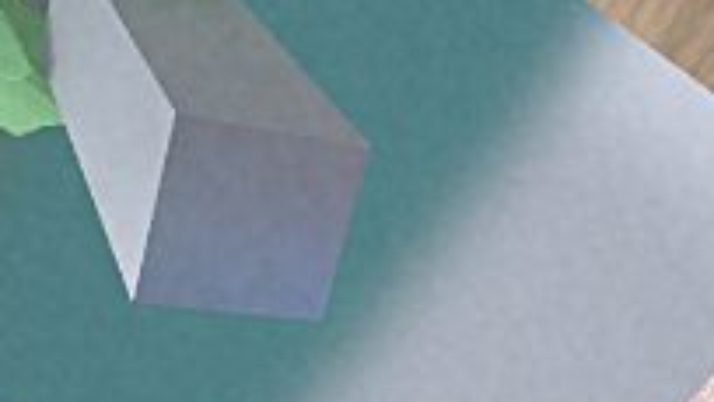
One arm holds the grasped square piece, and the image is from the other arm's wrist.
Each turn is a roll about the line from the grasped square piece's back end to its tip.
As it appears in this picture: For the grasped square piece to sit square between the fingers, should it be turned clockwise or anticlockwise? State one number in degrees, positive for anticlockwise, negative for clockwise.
-31.1
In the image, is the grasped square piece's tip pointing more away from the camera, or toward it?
Toward
